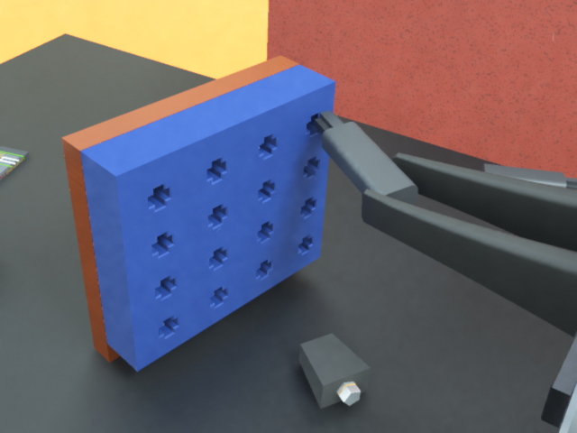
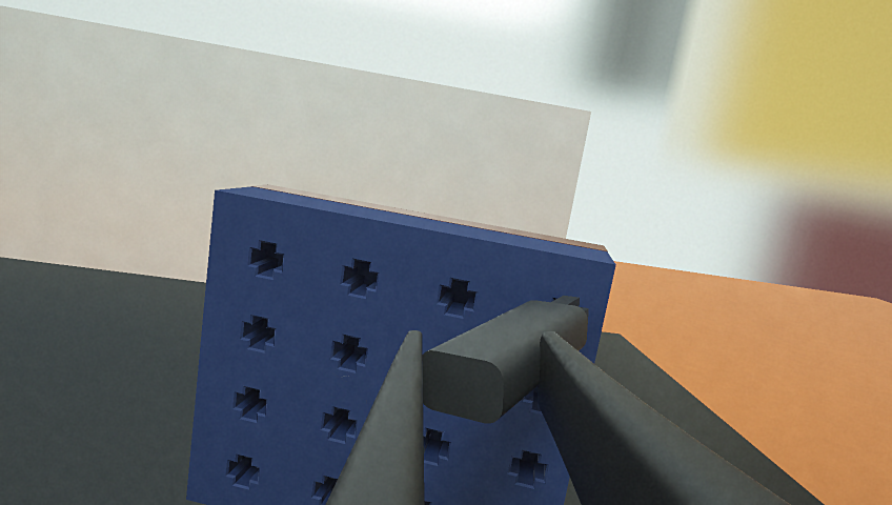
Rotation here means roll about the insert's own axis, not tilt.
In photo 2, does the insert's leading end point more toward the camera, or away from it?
away
